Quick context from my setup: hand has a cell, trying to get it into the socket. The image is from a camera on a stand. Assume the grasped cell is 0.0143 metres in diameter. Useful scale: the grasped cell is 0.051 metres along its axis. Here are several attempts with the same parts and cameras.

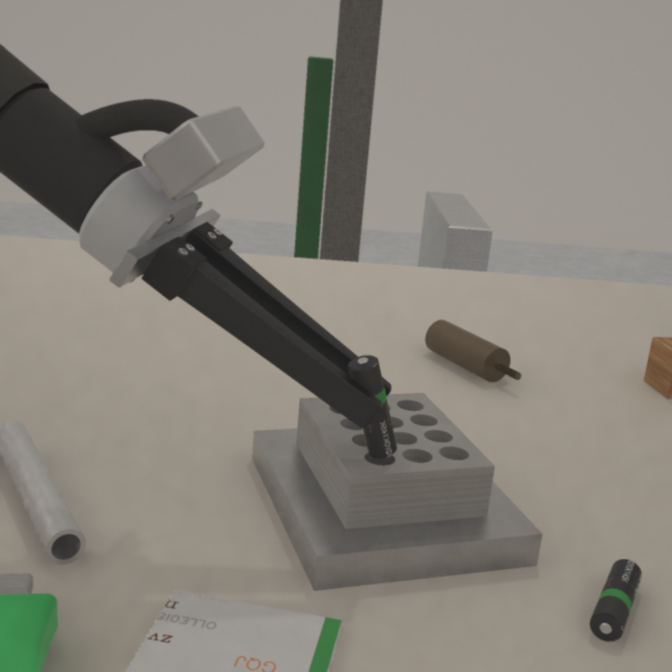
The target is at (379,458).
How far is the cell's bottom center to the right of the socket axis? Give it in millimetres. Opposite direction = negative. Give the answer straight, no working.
1.0
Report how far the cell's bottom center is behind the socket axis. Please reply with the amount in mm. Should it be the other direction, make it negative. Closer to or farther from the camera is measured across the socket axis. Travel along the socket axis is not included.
1.7

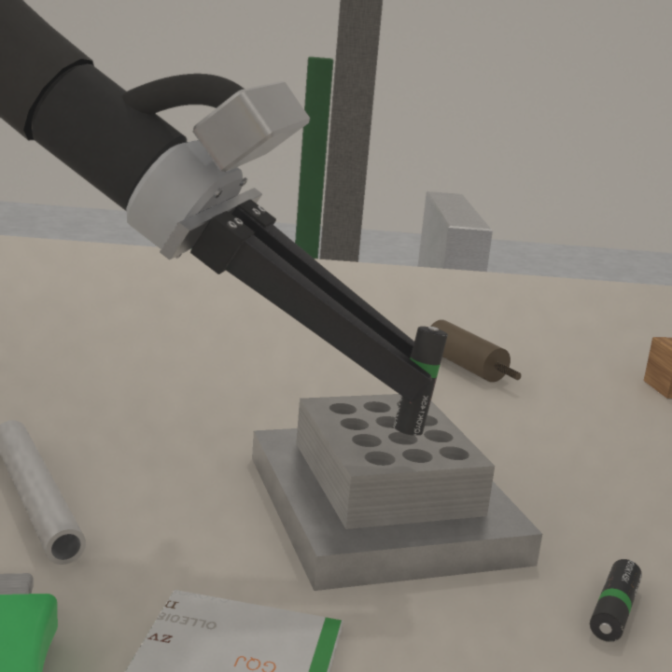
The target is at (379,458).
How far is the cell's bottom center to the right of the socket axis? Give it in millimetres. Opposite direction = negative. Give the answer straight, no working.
11.9
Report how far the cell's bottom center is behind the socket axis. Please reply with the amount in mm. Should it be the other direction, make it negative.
-2.3

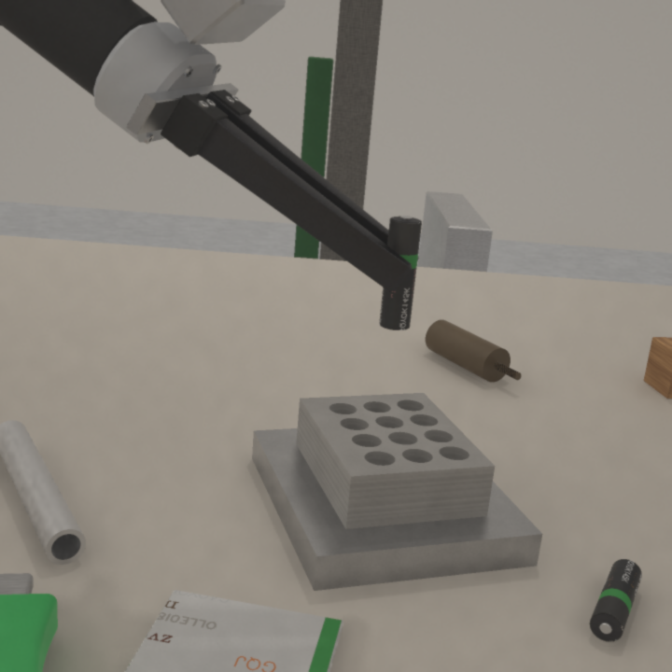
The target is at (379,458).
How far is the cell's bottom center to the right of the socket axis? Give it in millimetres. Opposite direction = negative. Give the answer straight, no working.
0.0
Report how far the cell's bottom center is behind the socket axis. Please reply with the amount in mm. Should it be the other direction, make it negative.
0.0

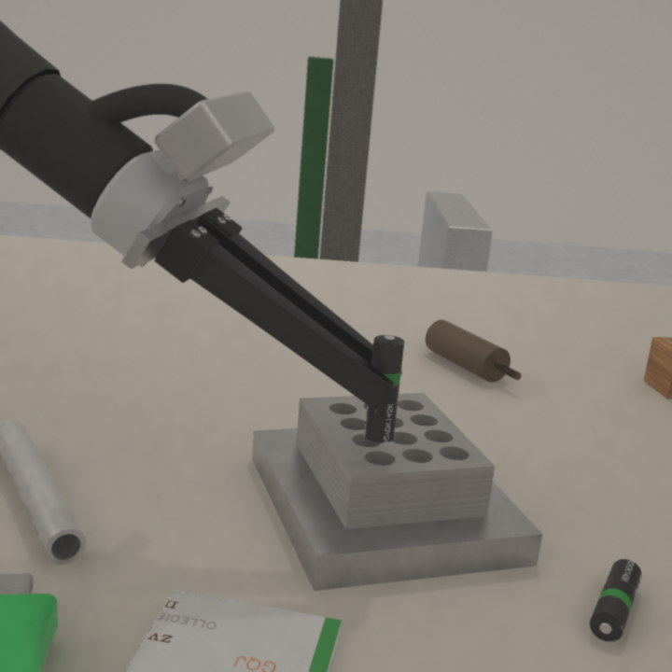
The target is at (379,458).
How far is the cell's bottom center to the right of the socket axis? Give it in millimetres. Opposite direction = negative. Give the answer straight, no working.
-1.6
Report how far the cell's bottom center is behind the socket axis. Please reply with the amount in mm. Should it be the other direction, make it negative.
0.3

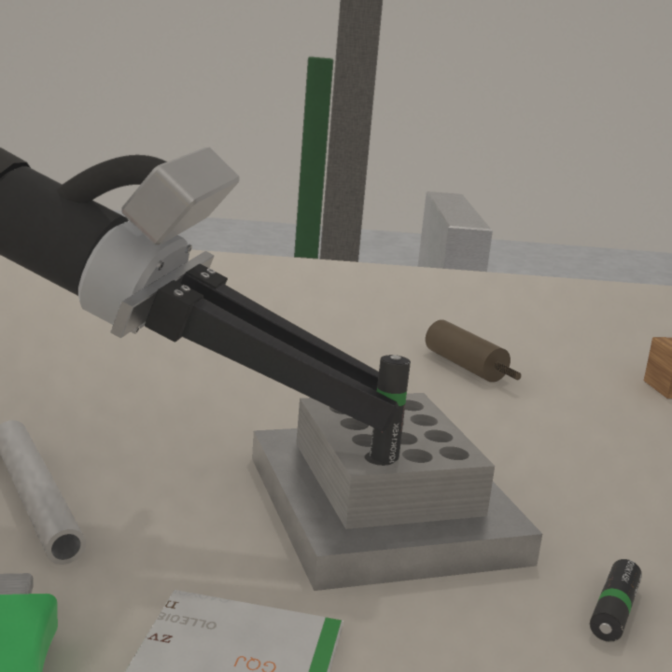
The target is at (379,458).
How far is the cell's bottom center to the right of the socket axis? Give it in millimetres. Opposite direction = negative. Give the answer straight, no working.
2.1
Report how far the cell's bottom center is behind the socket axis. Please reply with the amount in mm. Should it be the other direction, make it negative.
-0.5
